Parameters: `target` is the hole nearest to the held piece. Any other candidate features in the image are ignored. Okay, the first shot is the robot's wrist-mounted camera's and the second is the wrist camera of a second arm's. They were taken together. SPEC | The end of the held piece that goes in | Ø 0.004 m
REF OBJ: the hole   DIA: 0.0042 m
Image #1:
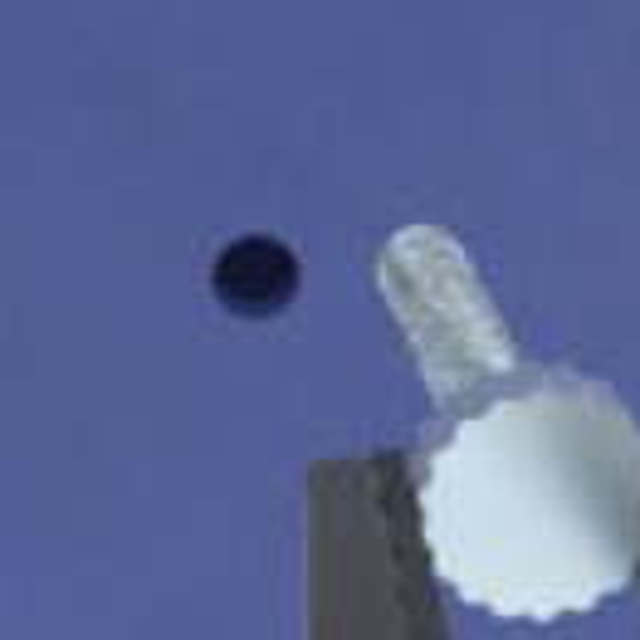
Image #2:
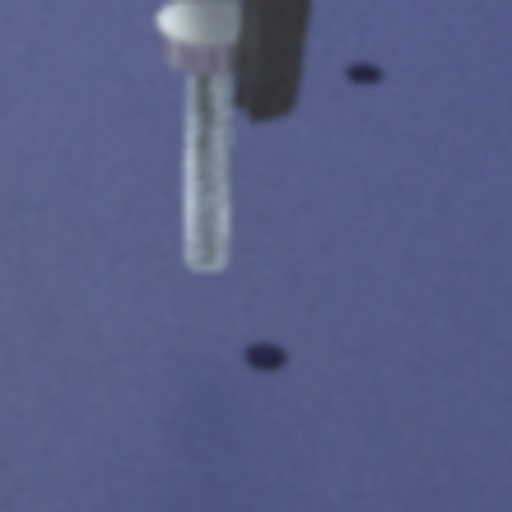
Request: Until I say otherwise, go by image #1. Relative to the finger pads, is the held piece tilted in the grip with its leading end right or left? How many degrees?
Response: left, 5 degrees
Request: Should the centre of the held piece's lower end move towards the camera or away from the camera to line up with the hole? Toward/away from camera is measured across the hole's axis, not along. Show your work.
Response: Image #1: leading end at (420, 265), hole at (256, 277)
Image #2: leading end at (206, 261), hole at (265, 356)
Let g be the gap along the axis, d the offset away from image #1's camera, and s the offset to the right in image #1
s ≈ 7.4 mm
In image #1 it looks 0.7 mm out along the axis: 0.35 g + 0.94 d - 0.06 s = 0.7
In image #2 it looks 8.6 mm out along the axis: 0.77 g + 0.43 d + 0.47 s = 8.6
Solving: g = 7.5 mm, d = -1.6 mm
Final answer: away
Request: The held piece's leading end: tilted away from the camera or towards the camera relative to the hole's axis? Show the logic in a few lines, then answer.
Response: If it were straight, the held piece would be seen about 21° from end-on
It's seen about 23° from end-on
Its rear end leans 23 - 21 = 2° away from the camera, so its leading end points towards the camera
Final answer: towards
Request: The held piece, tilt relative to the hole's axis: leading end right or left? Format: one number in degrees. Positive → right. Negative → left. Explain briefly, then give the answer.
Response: Leading end at (420, 265)
20 mm back along its center line: (510, 442)
If it were straight, that would be at (469, 436)
The difference has a component of 39.4 px right
At about 25.29 px/mm, that's 39.4 / 25.29 = 1.6 mm
Its rear end leans asin(1.6 / 20) = 5° that way, so its leading end points left
Final answer: -5
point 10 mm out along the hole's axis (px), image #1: (268, 354)
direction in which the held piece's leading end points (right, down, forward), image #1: [-0.08, -0.33, 0.94]
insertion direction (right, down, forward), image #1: [0.00, -0.32, 0.95]
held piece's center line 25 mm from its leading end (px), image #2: (210, 32)
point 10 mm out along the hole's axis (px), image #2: (271, 274)
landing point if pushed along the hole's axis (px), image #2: (203, 323)
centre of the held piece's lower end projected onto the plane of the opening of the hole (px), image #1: (404, 210)
